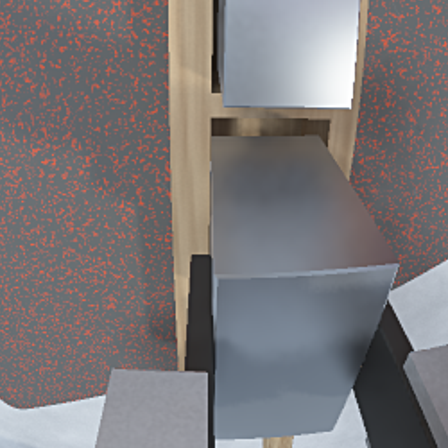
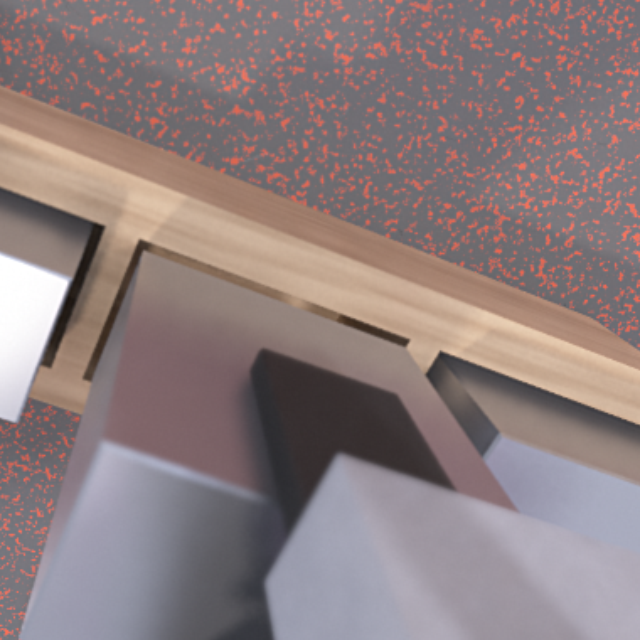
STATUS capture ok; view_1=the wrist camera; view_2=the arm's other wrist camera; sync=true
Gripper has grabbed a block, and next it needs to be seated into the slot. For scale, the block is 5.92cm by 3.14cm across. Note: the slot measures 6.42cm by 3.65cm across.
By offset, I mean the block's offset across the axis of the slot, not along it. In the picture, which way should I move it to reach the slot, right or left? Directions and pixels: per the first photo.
right
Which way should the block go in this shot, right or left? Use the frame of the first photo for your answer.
It should go right.
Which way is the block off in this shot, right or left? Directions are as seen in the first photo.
It's off to the left.
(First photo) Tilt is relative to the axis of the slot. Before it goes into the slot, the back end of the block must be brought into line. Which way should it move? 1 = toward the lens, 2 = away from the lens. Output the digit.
1
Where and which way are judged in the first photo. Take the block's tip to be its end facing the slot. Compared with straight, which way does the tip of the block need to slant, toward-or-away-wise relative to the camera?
Away from the camera
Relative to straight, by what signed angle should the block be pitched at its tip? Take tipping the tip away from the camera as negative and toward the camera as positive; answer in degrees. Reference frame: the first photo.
-2°
